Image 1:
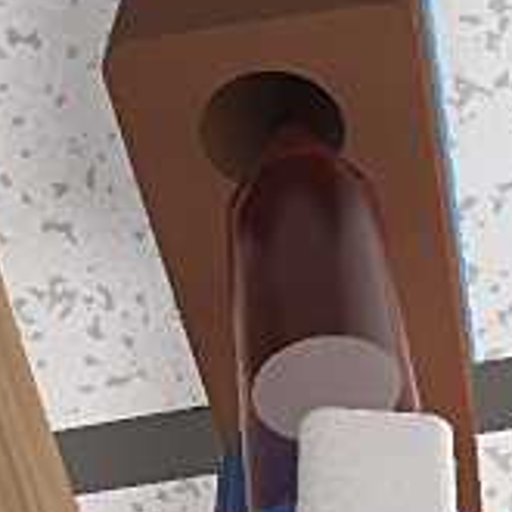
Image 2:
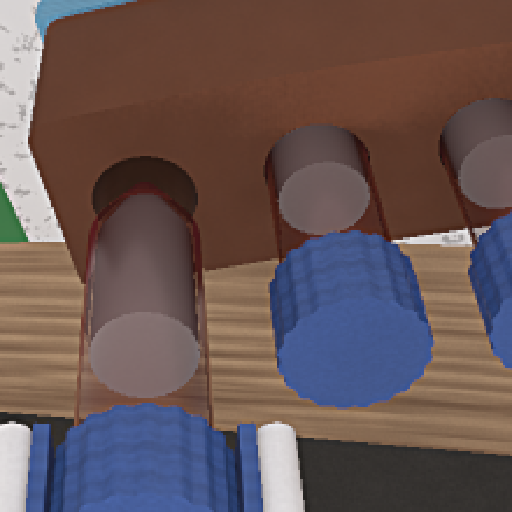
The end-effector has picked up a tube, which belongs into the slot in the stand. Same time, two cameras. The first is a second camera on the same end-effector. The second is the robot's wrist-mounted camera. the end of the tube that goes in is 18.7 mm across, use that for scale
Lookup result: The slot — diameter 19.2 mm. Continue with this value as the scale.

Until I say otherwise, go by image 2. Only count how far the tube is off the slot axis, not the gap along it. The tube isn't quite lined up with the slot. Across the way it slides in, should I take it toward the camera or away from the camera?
away
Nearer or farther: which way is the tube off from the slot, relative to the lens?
Nearer
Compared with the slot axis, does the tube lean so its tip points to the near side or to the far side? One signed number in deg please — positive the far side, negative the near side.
7
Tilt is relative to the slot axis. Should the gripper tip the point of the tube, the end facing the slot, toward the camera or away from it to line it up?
Toward the camera
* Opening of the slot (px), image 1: (271, 132)
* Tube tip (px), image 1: (291, 139)
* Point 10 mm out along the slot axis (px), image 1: (268, 176)
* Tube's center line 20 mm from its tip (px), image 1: (304, 233)
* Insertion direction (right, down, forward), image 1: [0.00, -0.78, 0.62]
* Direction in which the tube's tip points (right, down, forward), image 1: [-0.11, -0.78, 0.61]
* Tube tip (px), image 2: (144, 192)
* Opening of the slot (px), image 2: (144, 199)
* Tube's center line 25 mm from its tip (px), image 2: (144, 270)
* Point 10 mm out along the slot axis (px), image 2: (144, 233)
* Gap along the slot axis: 1.4 mm
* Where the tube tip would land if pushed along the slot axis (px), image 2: (144, 187)
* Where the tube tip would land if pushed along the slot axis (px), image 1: (292, 133)
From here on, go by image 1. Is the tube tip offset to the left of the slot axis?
No
